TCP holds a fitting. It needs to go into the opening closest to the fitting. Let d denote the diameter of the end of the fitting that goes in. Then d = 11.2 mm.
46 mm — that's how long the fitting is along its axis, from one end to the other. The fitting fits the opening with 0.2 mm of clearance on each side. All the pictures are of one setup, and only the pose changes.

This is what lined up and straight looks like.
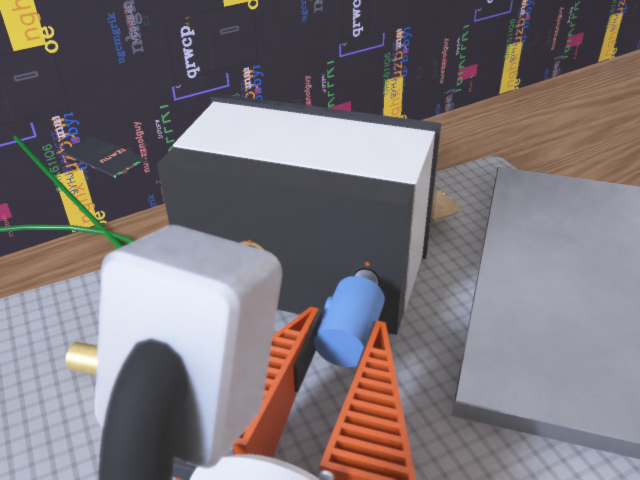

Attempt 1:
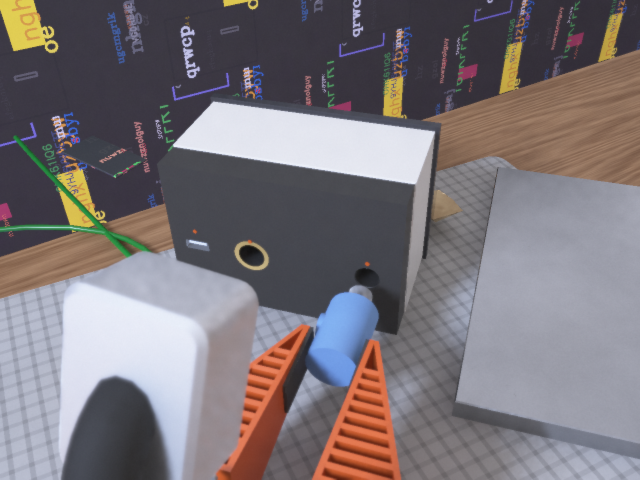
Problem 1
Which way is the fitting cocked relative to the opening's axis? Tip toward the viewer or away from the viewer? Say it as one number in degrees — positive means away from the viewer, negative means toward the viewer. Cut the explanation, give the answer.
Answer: 0

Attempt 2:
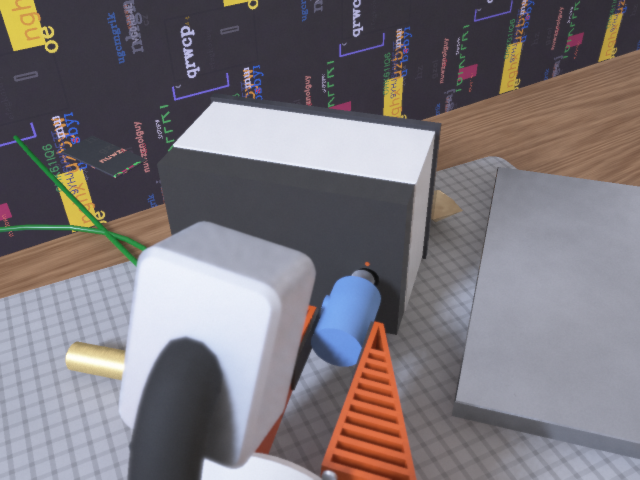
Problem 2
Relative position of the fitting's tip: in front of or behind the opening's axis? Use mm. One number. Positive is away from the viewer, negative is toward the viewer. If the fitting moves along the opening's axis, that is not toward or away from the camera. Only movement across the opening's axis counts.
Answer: 0.9
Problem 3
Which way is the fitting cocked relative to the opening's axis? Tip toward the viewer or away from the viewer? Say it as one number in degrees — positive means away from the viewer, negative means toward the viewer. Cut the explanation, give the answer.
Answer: 1

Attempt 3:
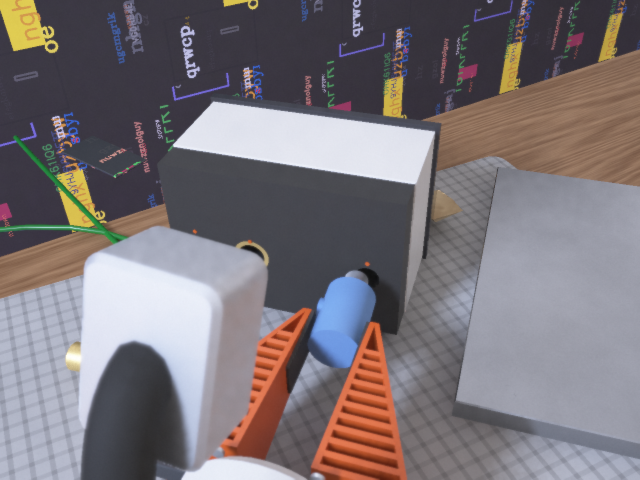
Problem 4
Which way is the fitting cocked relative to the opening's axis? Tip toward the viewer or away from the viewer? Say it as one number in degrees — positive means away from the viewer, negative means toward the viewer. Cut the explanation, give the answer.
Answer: 2

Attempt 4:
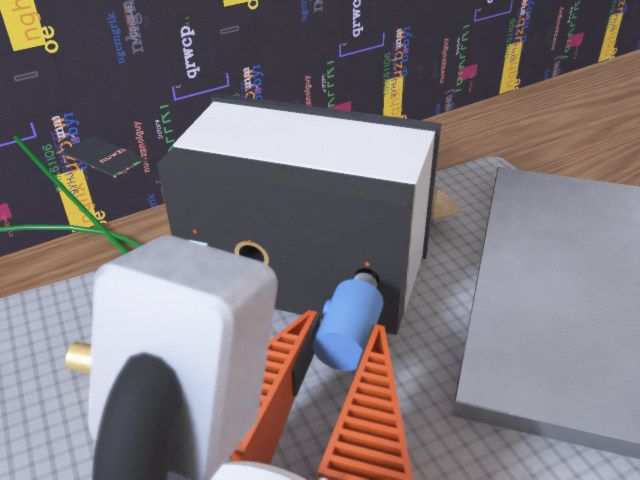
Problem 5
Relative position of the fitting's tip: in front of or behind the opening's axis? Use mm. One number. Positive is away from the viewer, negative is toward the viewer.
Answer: 0.2
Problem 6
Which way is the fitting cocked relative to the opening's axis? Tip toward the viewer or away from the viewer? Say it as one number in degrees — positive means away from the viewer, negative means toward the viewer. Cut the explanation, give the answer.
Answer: 0

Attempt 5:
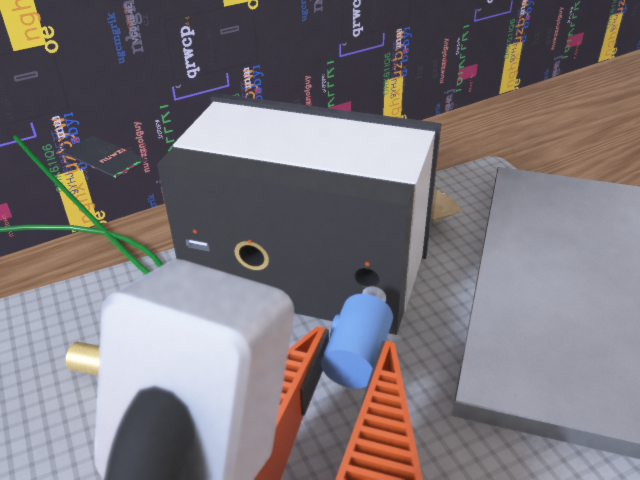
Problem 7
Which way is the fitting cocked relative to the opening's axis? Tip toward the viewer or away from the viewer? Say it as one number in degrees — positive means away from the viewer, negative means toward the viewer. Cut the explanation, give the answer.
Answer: 0

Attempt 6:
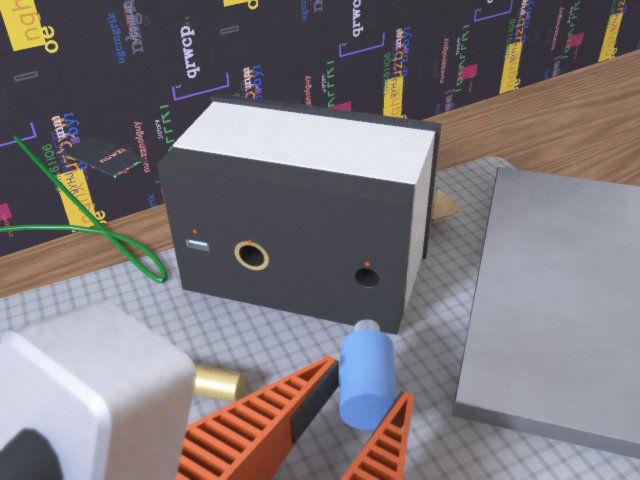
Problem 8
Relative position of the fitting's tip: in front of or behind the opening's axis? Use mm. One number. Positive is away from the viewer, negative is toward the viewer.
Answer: 3.6
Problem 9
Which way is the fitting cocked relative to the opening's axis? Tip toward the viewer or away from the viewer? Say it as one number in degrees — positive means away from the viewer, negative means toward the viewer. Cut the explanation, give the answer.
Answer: 4
